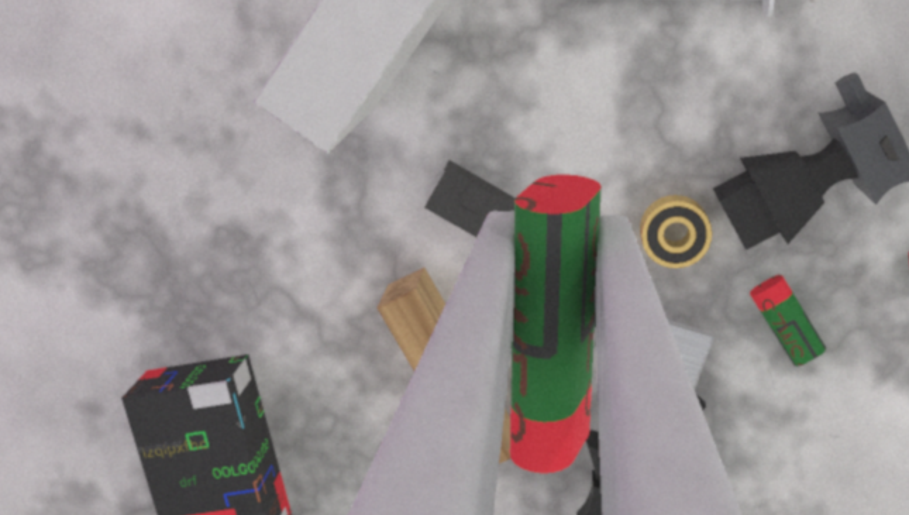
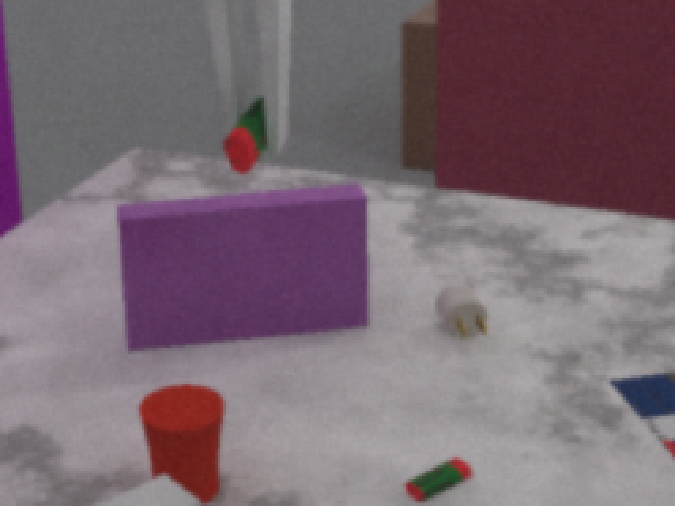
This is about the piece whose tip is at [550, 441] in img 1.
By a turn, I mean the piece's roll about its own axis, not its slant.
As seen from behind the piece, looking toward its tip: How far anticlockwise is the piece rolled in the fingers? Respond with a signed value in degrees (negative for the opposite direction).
-18

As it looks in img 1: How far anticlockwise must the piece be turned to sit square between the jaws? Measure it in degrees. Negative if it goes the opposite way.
18
